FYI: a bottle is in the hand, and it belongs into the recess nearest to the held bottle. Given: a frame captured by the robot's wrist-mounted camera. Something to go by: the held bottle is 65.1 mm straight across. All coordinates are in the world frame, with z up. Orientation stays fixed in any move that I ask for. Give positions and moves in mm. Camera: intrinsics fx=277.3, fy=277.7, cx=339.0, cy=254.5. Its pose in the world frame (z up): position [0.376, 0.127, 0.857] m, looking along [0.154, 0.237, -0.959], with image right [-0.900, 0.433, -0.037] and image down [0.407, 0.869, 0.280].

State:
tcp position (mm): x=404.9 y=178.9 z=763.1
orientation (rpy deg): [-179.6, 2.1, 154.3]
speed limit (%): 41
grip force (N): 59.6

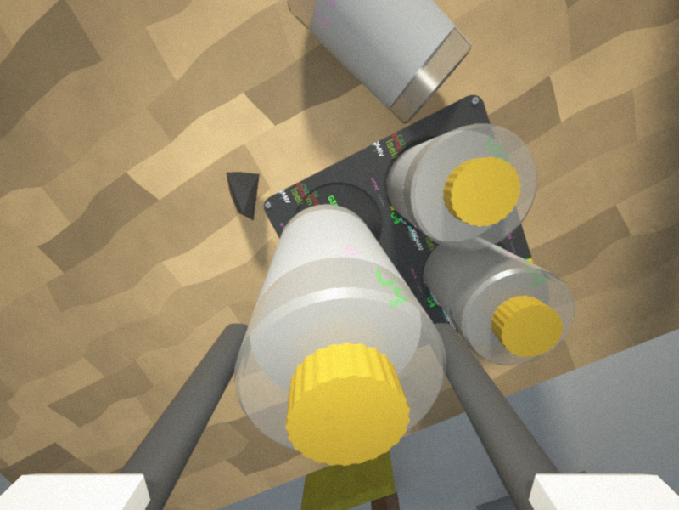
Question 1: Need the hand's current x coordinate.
404.9 mm
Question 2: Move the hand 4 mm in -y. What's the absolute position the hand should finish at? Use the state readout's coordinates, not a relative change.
x=404.9 y=174.9 z=763.1
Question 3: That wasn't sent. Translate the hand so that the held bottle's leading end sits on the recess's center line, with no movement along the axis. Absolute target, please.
x=396.3 y=175.6 z=763.1
